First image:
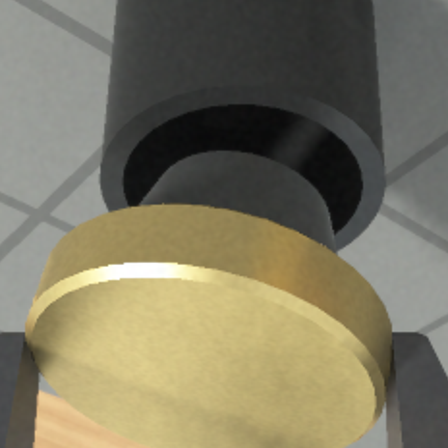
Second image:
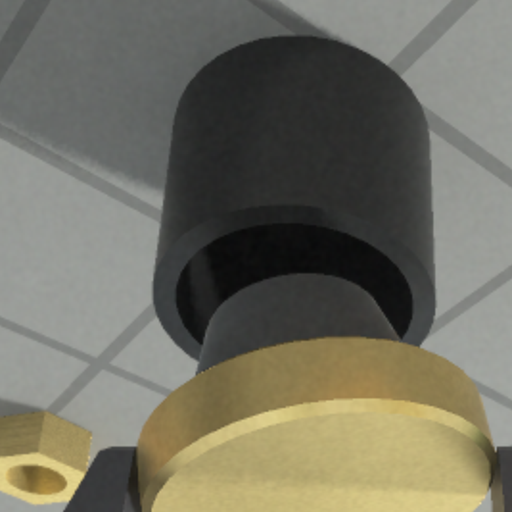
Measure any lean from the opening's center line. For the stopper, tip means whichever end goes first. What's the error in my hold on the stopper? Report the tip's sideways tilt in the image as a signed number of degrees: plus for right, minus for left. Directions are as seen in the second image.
-10°
